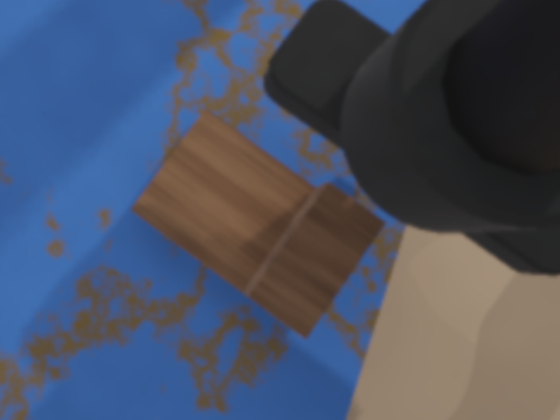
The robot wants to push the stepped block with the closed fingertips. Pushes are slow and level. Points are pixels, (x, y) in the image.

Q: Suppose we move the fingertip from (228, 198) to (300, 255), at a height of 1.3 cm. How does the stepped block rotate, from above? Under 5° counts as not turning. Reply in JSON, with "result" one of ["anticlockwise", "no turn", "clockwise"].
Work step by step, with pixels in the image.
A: In the image, it goes mostly right.
The center of mass is at (277, 237).
The push's line passes through the center of mass.
Pushing right, through the center of mass, slides it with almost no turn.
Answer: {"result": "no turn"}
